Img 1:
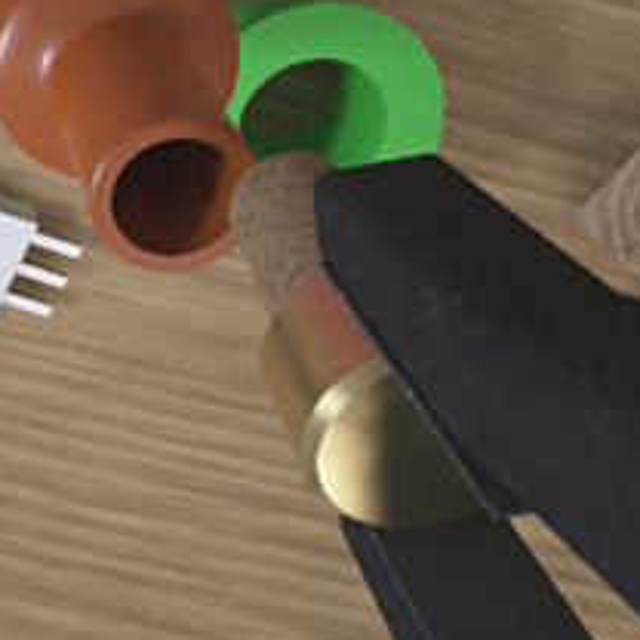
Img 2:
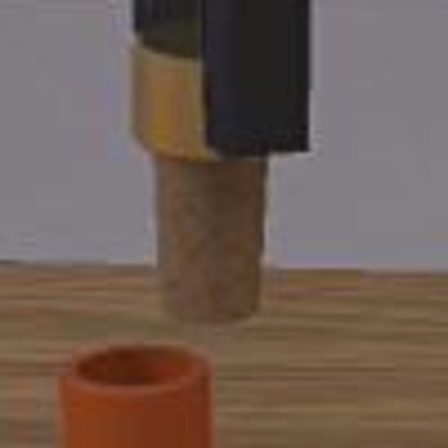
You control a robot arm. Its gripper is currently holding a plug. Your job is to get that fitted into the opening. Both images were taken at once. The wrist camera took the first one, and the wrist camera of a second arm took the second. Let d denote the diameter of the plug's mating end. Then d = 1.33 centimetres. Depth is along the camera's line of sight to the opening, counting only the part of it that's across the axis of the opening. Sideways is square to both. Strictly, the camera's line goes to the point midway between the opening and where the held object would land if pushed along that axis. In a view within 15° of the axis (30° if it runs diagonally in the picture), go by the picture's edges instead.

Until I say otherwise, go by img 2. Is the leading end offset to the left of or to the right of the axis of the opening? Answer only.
Right

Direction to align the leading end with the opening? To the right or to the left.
Left

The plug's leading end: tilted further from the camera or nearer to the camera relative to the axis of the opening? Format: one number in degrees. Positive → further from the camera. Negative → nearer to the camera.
4.8

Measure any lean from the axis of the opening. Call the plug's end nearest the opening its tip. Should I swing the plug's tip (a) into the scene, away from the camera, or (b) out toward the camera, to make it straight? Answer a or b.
b

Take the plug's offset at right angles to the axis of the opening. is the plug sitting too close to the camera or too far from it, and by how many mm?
too far from the camera, 3.5 mm

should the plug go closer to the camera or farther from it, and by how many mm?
closer to the camera, 3.5 mm

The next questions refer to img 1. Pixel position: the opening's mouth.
[176, 198]

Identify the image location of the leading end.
[288, 203]

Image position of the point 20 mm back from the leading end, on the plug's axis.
[365, 333]

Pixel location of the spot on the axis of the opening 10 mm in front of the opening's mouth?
[200, 246]

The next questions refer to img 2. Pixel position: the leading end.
[209, 305]

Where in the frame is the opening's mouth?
[134, 367]

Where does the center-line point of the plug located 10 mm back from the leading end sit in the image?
[210, 227]

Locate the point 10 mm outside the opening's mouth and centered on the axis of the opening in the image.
[131, 286]

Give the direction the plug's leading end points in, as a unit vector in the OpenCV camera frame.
[-0.03, 0.92, 0.40]

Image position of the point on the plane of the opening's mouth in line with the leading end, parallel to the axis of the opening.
[210, 355]

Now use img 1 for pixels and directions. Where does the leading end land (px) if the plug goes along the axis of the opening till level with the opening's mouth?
[270, 175]

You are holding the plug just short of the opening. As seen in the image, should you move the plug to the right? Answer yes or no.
No

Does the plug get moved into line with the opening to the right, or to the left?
left
